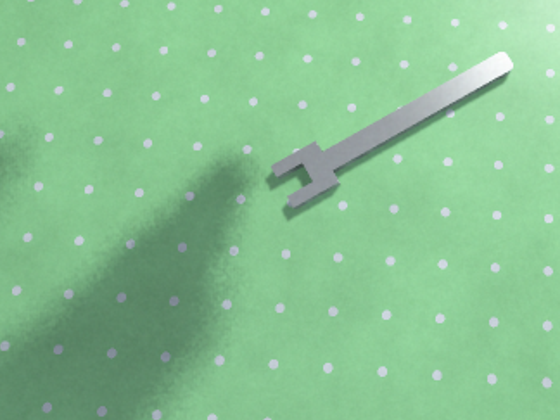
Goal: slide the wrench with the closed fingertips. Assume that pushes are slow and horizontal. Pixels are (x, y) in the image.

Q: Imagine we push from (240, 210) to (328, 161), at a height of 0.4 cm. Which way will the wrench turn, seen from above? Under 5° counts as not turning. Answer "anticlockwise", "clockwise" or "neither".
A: neither
